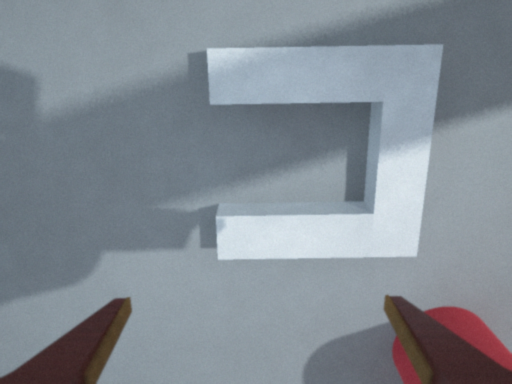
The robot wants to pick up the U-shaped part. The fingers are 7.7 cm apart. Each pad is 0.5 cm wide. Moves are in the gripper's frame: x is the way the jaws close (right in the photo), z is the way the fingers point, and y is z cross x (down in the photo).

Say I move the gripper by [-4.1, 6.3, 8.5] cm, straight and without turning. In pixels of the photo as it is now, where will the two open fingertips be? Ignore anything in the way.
[117, 312] and [253, 311]

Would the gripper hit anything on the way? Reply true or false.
false

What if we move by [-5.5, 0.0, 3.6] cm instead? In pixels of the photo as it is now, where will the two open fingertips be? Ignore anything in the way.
[20, 251] and [216, 249]

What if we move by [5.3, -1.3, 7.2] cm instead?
[288, 190] and [452, 188]

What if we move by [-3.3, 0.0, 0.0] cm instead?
[22, 304] and [274, 302]

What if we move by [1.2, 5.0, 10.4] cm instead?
[213, 273] and [342, 272]

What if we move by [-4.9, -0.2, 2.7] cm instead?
[21, 258] and [228, 256]

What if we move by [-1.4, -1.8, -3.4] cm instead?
[5, 325] and [373, 322]

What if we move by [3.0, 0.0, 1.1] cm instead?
[232, 283] and [464, 282]

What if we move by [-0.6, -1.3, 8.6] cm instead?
[169, 181] and [321, 179]
